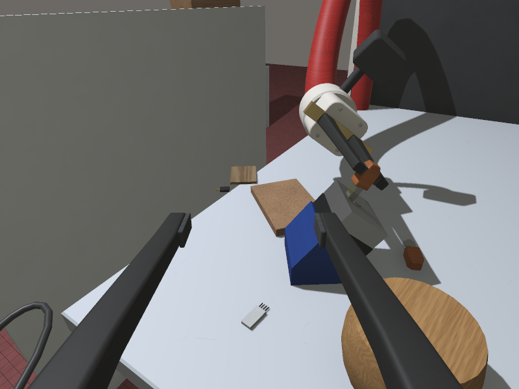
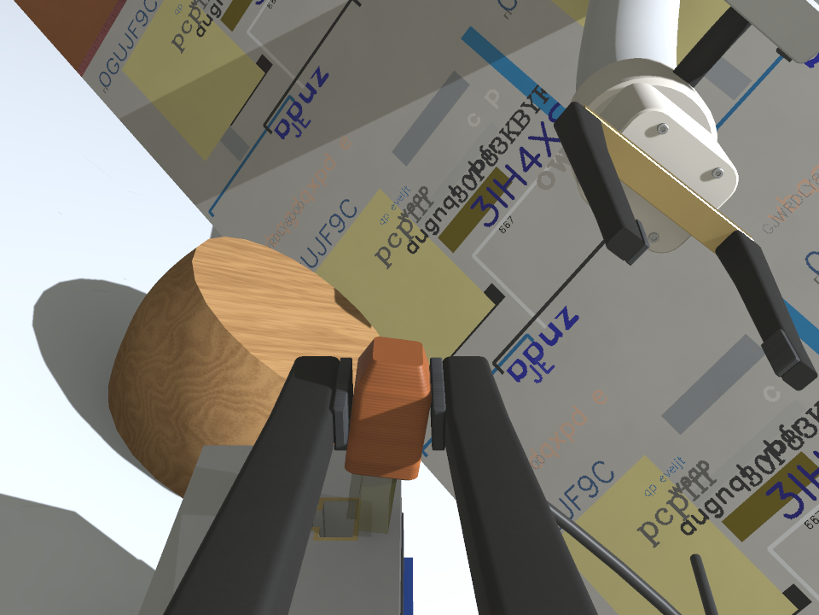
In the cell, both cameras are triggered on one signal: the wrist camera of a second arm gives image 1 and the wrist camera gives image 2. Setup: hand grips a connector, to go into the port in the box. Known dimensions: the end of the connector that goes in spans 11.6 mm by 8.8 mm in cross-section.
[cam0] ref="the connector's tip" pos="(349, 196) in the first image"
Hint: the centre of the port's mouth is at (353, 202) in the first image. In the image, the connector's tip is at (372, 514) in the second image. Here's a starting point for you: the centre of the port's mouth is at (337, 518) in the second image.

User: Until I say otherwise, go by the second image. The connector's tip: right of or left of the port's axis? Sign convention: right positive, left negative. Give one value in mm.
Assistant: 7.4
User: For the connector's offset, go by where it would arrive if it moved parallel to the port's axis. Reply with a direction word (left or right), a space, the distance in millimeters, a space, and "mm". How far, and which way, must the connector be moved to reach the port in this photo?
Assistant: left 7.4 mm
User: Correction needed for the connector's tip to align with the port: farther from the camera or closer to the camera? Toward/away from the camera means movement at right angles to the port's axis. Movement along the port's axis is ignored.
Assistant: Farther
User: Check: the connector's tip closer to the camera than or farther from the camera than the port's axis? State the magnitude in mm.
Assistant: 1.5 mm closer
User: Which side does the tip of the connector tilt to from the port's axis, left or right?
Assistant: Left
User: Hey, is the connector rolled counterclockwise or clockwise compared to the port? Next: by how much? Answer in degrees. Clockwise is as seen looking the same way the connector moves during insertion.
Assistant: 0°
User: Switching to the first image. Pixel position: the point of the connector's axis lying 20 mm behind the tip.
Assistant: (362, 180)
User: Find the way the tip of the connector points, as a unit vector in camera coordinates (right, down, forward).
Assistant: [-0.47, 0.77, 0.43]
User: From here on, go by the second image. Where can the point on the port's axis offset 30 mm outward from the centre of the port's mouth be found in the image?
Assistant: (332, 396)
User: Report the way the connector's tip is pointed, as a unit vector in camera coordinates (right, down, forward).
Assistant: [-0.14, 0.89, 0.43]
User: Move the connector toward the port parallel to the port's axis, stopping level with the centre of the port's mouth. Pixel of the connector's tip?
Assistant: (372, 521)
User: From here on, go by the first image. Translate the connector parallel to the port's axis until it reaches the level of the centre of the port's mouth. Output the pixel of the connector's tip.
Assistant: (348, 198)
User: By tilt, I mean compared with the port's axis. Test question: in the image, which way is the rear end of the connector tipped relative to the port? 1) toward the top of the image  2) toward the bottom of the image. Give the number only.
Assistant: 1
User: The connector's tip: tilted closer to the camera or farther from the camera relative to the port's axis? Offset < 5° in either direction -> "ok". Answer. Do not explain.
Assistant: ok
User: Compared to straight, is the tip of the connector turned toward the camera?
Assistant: No
